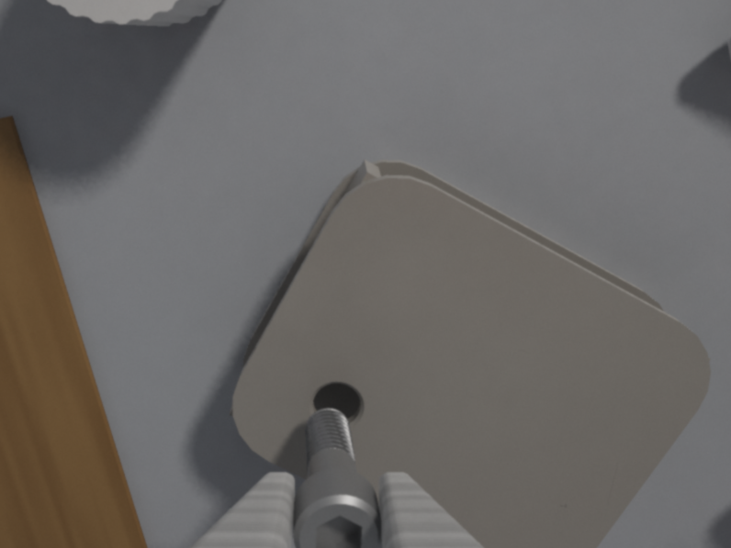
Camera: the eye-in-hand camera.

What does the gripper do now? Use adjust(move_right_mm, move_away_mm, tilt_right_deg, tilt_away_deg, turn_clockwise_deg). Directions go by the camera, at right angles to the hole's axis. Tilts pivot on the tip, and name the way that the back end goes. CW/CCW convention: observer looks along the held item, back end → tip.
adjust(1.6, -1.7, -4, 0, 0)
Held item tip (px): (327, 427)
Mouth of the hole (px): (336, 406)
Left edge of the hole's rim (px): (312, 406)
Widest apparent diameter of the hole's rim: 48 px
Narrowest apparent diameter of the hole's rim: 43 px
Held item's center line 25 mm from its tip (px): (336, 516)
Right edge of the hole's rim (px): (360, 407)
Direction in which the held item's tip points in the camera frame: [-0.06, -0.23, 0.97]

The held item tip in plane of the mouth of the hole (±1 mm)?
No
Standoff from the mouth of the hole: 4.4 mm
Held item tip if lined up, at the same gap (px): (336, 419)
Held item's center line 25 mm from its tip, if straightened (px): (325, 517)
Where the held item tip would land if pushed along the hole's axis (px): (327, 414)
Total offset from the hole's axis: 2.3 mm
